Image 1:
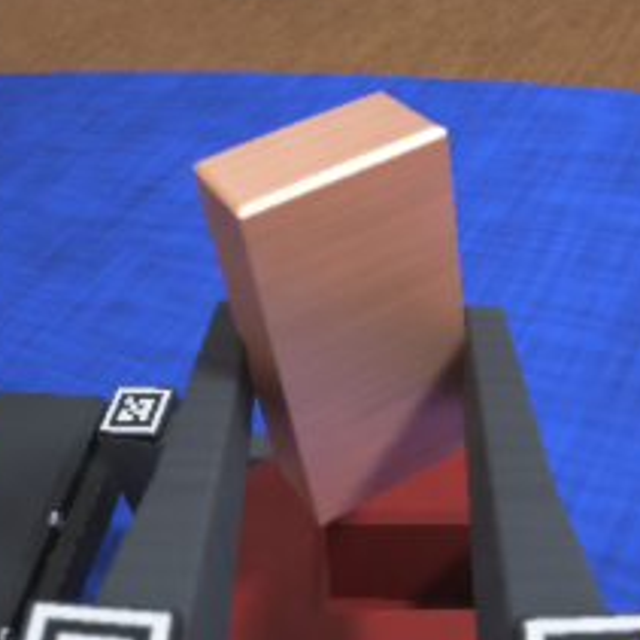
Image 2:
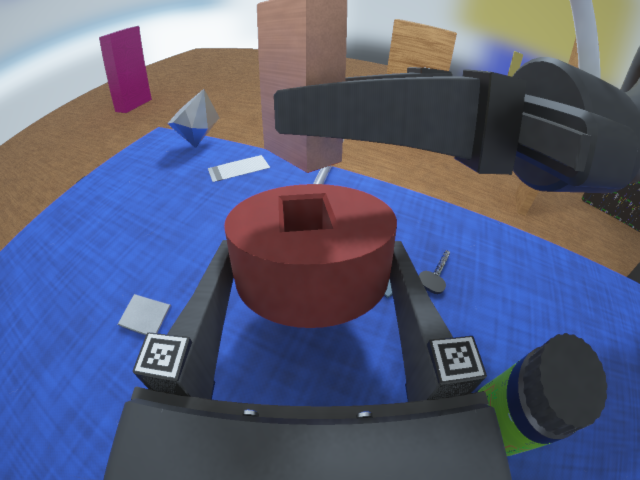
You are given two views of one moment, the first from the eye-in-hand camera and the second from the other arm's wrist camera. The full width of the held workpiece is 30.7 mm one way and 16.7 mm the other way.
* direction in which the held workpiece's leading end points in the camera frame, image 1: [0.13, 0.78, 0.61]
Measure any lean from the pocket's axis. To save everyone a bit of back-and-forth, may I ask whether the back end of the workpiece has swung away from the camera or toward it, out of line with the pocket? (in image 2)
Toward
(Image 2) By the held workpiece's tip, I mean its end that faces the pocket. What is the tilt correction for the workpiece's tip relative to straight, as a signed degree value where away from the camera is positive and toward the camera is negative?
-8°
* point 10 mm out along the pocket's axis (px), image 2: (304, 190)
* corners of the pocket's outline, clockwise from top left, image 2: (282, 197), (322, 194), (334, 226), (284, 229)
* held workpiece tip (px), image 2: (300, 155)
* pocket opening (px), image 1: (412, 559)
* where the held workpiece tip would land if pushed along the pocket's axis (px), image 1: (373, 552)
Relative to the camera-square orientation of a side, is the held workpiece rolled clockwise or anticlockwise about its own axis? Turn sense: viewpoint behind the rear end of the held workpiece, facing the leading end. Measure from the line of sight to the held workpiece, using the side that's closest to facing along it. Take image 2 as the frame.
anticlockwise
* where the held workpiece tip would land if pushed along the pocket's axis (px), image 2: (303, 217)
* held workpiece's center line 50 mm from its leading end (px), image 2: (299, 30)
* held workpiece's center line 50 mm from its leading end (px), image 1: (330, 218)
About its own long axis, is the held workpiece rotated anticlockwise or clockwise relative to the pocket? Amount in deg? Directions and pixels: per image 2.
anticlockwise, 31 deg
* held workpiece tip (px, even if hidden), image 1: (375, 457)
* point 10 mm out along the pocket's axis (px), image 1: (415, 529)
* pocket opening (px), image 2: (305, 210)
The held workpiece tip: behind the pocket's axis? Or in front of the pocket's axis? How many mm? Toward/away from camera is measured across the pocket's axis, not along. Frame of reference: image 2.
in front, 7.9 mm
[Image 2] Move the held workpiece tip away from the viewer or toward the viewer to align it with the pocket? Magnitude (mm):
away, 7.9 mm
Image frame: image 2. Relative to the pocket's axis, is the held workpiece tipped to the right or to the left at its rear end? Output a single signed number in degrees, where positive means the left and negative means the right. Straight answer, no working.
-1
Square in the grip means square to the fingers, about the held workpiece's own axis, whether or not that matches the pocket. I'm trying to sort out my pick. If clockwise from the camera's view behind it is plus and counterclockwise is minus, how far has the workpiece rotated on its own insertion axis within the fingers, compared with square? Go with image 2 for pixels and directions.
-31°
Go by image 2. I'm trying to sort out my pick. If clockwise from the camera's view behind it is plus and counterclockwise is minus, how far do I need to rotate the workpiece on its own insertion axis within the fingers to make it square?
31°
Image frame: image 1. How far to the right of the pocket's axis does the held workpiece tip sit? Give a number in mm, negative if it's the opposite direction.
-7.8
